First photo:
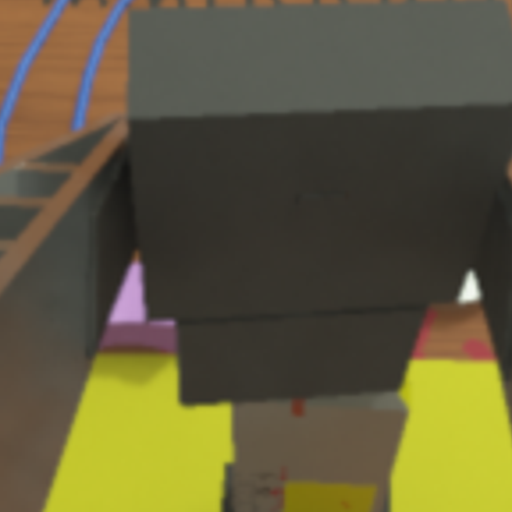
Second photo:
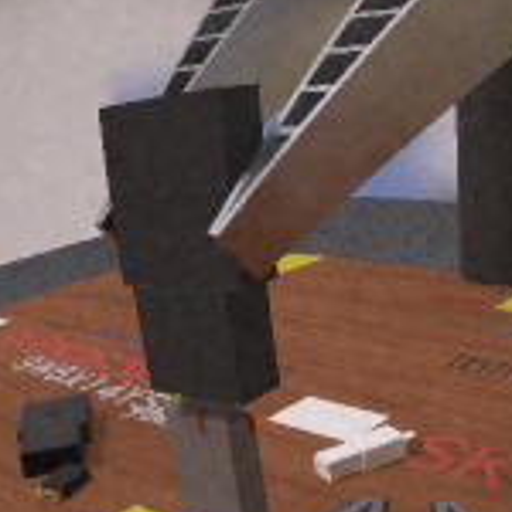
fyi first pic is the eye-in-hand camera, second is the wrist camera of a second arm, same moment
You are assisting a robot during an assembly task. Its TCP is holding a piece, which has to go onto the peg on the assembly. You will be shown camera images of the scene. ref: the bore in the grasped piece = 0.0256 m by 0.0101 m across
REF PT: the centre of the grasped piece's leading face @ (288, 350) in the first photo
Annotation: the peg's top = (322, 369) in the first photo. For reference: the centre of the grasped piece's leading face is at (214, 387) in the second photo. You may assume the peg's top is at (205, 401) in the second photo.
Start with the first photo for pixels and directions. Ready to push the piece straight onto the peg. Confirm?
Not yet. Twist the piece 8° clockwise, as seen from its top. Move the piece 4.7 mm to the right. Then push it straight on.
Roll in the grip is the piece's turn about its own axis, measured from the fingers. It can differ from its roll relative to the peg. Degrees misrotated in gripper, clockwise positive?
-8°
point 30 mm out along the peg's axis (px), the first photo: (335, 263)
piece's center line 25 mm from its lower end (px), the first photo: (300, 260)
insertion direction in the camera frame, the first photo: [-0.06, 0.67, 0.74]
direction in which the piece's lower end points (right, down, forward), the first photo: [-0.09, 0.66, 0.74]
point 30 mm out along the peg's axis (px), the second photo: (186, 274)
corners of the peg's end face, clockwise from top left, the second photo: (172, 396), (186, 390), (240, 407), (226, 414)
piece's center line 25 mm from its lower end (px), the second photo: (196, 278)
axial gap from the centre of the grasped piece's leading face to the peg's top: 4.6 mm
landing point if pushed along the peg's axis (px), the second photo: (216, 406)
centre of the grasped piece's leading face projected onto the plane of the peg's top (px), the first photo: (287, 364)
